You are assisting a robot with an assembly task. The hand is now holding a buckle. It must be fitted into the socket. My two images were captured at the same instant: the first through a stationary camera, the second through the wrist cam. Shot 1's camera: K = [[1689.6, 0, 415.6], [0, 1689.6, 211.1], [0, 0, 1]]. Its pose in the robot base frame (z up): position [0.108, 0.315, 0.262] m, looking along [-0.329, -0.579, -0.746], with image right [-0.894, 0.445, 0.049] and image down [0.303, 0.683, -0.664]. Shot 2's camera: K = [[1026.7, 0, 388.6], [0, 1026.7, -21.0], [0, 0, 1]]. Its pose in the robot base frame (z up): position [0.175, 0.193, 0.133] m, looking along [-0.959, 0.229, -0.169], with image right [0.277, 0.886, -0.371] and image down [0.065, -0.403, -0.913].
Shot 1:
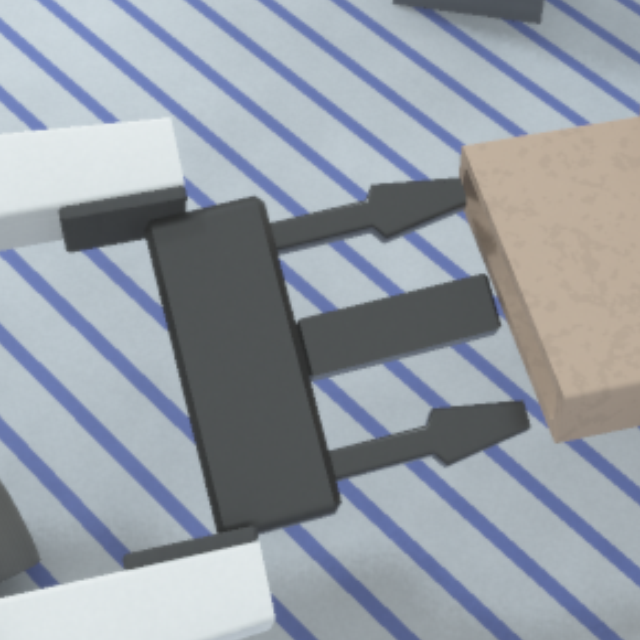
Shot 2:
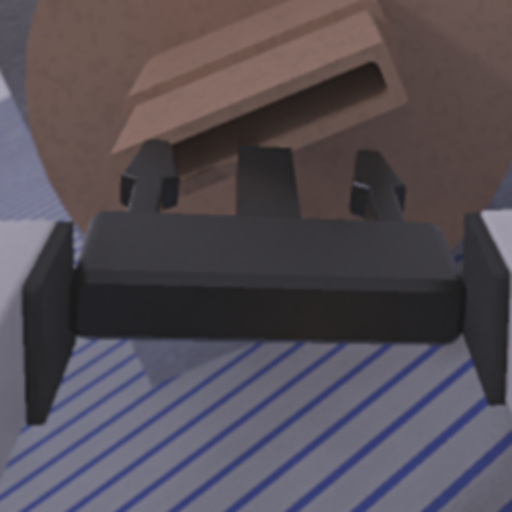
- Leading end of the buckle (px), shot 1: (492, 303)
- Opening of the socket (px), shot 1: (506, 288)
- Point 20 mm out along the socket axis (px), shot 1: (353, 316)
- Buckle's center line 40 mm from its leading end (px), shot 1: (189, 380)
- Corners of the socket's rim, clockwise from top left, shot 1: (465, 164), (557, 395), (552, 423), (462, 194)
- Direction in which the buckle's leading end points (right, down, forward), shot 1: [0.96, -0.23, 0.15]
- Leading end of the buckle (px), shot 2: (263, 161)
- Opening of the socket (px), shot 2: (259, 128)
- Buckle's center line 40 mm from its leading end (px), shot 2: (273, 308)
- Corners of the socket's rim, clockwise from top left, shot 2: (126, 163), (376, 58), (391, 94), (142, 199)
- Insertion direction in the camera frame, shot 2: [-0.10, -0.14, 0.98]
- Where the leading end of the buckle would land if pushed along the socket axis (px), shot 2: (263, 158)
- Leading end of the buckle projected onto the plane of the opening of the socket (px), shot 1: (500, 301)

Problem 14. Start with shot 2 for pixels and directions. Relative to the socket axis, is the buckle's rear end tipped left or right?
Right

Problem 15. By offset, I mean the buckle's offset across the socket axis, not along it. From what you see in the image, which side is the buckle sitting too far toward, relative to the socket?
The right

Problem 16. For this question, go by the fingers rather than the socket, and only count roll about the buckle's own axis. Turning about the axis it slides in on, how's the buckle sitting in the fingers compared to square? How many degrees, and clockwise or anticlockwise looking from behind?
4.7 degrees clockwise

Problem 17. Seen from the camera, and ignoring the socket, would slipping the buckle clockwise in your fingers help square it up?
No

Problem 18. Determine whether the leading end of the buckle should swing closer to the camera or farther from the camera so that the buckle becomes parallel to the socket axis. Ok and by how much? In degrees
Farther, 4.3 deg

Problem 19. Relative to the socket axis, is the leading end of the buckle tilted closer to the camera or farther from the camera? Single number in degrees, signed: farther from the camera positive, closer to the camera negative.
-4.3

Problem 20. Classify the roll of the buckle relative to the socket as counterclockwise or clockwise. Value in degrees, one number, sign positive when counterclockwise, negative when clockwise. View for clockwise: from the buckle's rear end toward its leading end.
-27.7

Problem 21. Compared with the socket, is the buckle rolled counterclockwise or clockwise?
Clockwise

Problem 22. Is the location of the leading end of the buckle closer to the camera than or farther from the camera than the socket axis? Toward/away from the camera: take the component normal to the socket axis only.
Farther
